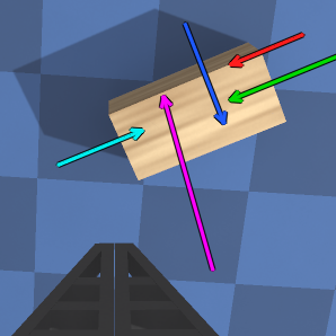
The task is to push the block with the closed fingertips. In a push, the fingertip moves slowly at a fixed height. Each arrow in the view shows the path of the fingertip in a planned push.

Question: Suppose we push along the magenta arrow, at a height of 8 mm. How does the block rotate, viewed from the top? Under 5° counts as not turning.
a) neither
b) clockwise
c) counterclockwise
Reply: b
